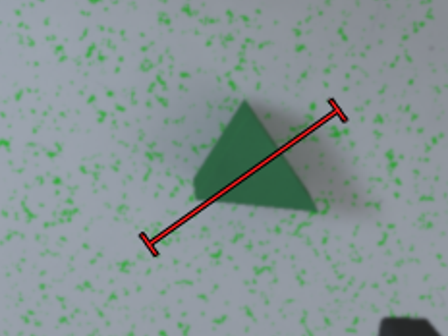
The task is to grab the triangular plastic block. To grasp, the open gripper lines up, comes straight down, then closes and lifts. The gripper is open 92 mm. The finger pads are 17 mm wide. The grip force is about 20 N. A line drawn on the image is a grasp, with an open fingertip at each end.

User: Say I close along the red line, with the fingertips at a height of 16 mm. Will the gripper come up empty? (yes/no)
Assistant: no
